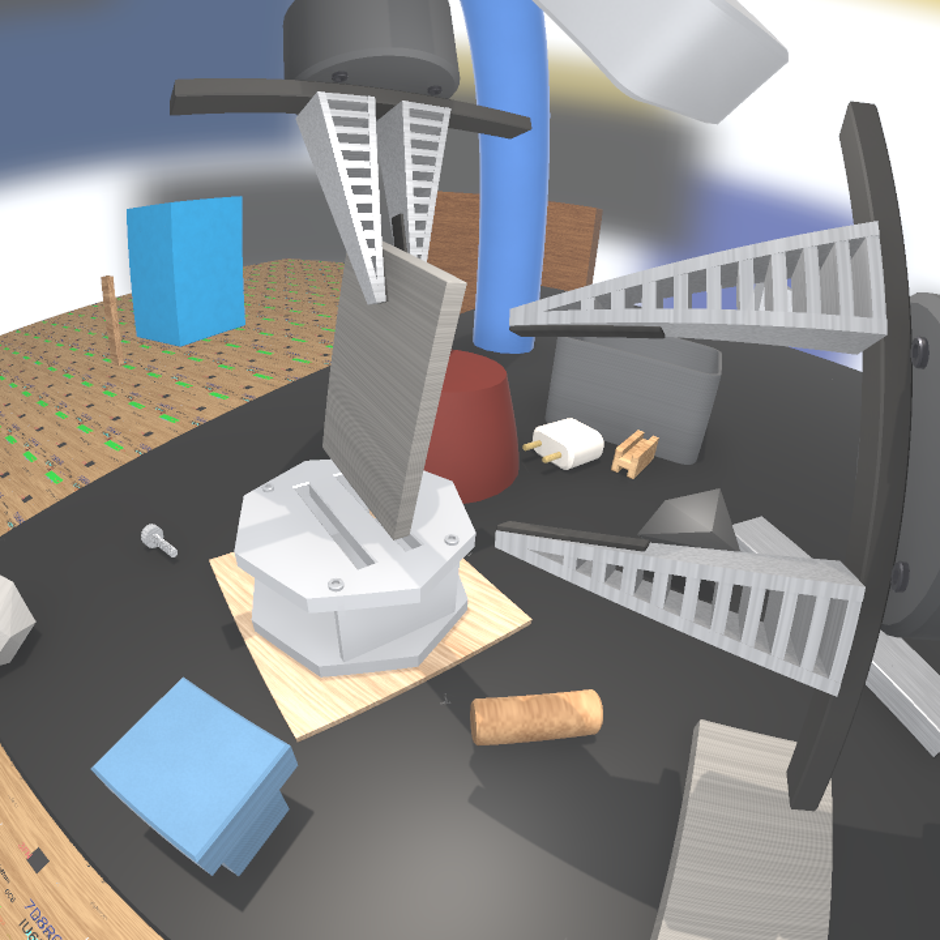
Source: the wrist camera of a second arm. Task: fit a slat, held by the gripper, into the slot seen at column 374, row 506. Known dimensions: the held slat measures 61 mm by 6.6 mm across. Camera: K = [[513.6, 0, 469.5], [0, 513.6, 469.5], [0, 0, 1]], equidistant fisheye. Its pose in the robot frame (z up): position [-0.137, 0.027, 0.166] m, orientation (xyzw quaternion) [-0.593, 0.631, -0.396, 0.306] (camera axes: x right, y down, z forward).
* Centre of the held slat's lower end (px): (361, 488)
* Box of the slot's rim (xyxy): [334, 471, 422, 550]
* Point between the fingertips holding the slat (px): (395, 301)
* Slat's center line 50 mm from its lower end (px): (379, 370)
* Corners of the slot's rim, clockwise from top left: (334, 475), (348, 471), (422, 544), (406, 550)
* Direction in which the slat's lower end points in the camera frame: [-0.23, 0.81, 0.54]
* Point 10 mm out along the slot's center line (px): (373, 485)
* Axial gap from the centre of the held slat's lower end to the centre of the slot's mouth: 12.5 mm
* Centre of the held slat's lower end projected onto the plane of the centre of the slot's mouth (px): (362, 514)

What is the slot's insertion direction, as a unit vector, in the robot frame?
[0.00, 0.00, -1.00]

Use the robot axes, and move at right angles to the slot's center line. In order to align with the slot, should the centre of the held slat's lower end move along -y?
Yes

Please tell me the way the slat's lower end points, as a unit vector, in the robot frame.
[0.08, 0.14, -0.99]

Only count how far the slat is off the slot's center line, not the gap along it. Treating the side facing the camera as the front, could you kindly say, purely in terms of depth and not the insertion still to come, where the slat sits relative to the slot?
In front of it

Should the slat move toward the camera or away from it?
away

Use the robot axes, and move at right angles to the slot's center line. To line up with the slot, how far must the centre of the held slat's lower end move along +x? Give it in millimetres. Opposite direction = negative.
+5.7

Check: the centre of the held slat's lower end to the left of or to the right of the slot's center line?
Left

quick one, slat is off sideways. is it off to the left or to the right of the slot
to the left

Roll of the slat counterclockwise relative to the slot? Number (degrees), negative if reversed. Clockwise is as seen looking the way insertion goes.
0

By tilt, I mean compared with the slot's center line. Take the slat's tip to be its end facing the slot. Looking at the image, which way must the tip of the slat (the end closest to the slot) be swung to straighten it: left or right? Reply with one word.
right

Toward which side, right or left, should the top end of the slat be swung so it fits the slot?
left

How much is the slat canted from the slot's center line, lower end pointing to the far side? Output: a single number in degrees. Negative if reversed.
+5

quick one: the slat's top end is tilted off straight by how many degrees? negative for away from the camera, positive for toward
+5°
